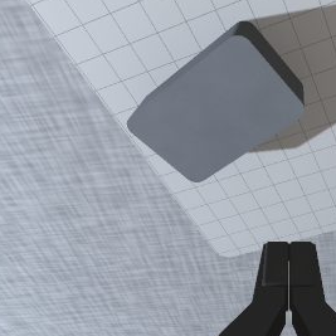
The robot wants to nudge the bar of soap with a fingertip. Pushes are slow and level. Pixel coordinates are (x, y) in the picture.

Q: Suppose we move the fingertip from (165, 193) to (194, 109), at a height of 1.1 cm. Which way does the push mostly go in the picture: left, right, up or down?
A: up

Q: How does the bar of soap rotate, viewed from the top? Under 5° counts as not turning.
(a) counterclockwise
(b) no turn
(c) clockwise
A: c
